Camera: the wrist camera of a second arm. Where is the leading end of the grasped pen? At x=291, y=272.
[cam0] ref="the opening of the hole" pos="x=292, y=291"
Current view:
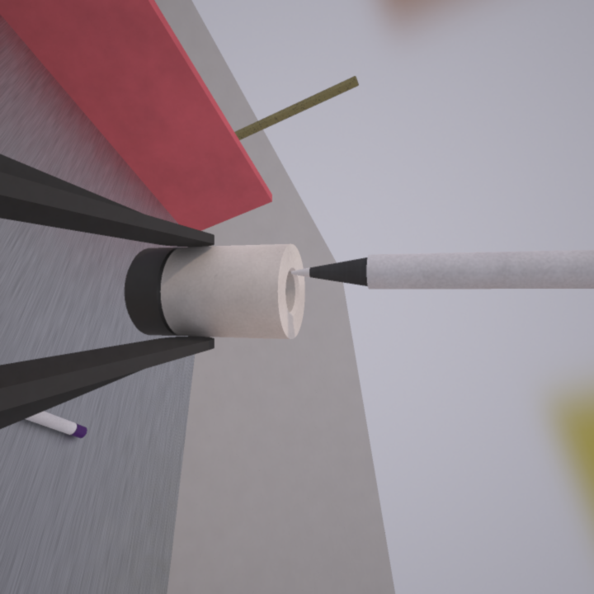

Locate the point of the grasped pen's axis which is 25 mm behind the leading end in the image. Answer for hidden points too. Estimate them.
x=382, y=271
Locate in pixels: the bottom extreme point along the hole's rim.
x=292, y=312
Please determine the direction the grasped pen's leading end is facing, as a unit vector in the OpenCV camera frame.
[-0.97, 0.00, 0.26]
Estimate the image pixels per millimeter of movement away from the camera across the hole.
1.0
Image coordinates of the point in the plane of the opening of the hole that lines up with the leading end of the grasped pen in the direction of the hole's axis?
x=287, y=272
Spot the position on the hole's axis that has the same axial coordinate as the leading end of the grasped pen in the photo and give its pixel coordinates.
x=296, y=291
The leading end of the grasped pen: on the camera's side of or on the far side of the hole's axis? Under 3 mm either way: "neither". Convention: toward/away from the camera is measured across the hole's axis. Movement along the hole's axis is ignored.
camera's side
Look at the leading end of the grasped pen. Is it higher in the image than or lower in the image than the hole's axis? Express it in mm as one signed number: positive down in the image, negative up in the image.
-5
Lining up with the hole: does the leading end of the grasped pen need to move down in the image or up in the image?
down
